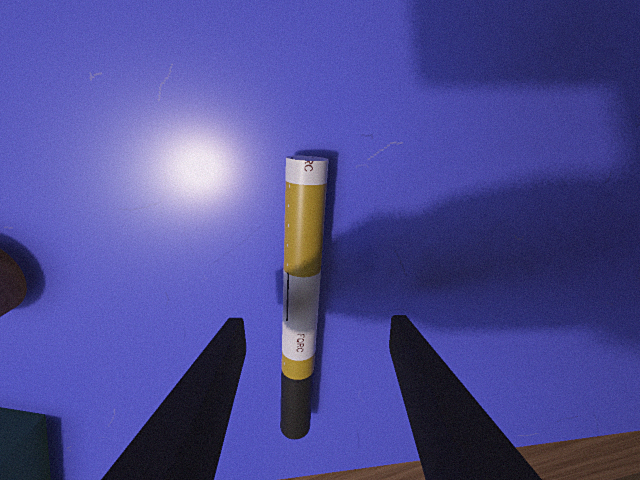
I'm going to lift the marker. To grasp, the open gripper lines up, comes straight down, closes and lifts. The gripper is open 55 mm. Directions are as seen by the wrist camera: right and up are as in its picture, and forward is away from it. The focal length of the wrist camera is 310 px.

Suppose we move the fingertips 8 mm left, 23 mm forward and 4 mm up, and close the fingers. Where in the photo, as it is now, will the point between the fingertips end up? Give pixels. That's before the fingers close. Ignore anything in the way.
(299, 308)

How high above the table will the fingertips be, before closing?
8 mm

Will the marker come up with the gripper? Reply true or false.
true

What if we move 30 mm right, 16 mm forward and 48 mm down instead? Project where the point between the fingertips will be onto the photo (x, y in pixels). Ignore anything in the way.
(387, 433)

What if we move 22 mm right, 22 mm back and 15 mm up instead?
(387, 305)
